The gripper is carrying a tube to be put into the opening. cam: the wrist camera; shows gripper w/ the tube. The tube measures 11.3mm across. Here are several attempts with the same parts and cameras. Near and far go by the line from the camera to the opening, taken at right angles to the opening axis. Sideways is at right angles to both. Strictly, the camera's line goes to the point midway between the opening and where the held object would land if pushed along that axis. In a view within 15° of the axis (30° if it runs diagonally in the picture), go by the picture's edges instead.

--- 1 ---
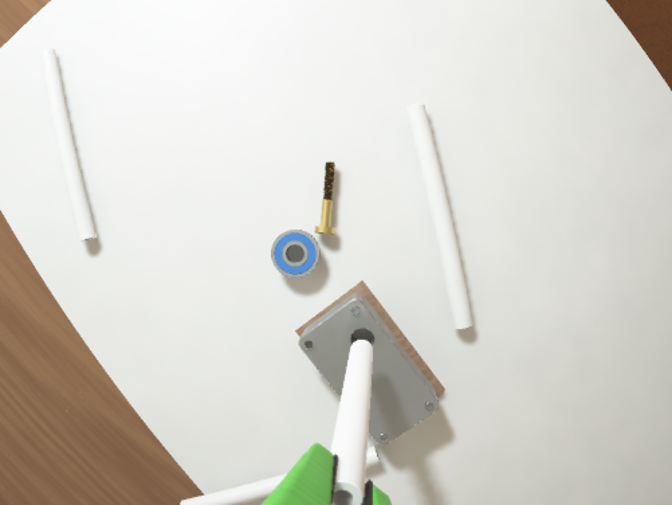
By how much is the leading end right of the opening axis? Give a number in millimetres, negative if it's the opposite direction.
0.0
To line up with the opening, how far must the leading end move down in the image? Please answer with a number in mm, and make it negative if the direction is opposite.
-0.4

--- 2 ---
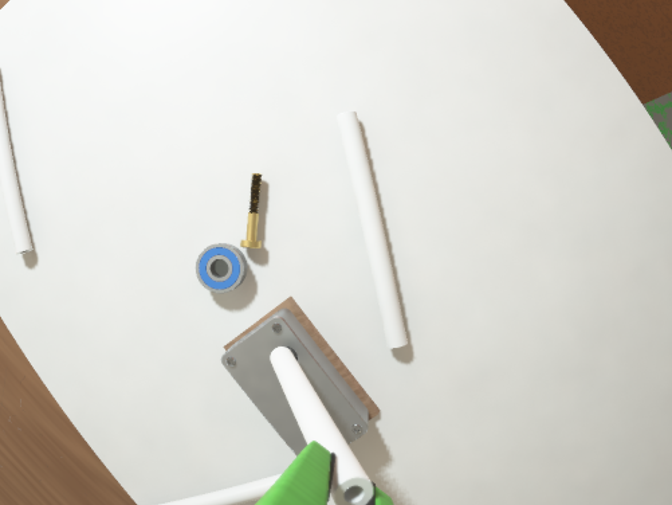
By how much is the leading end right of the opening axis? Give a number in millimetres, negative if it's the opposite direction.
-1.8
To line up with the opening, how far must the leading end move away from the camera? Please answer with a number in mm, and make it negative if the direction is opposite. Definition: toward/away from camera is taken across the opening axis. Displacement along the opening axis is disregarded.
2.7

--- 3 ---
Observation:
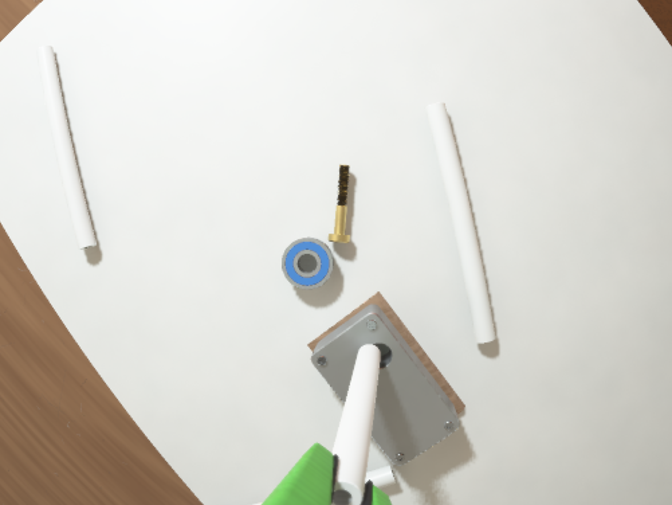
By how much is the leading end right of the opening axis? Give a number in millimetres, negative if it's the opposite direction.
-4.9
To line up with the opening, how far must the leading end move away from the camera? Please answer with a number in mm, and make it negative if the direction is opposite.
0.7

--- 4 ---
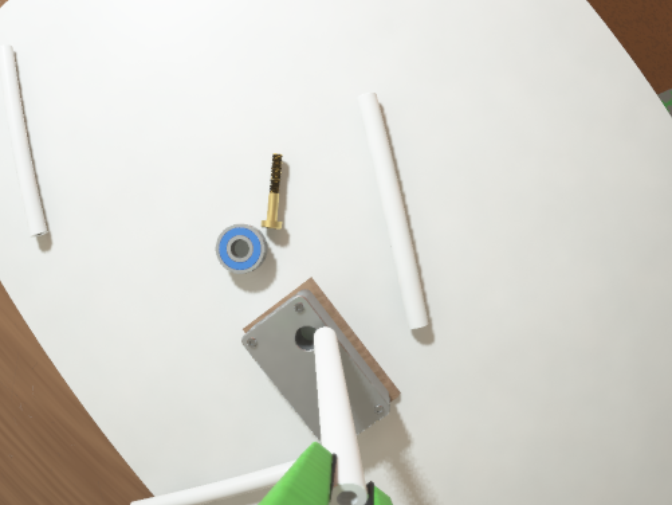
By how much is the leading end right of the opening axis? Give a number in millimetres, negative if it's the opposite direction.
9.6
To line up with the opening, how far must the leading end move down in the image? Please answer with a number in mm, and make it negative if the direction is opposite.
2.2

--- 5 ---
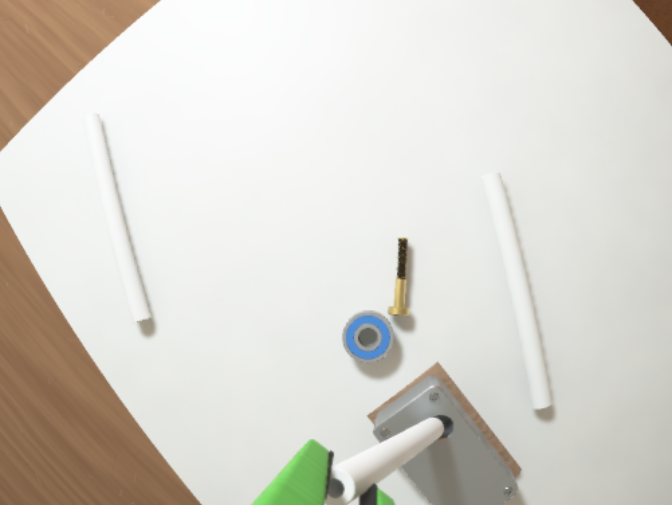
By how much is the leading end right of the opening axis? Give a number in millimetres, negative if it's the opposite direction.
-4.2
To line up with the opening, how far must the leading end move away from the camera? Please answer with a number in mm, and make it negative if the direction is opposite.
1.7
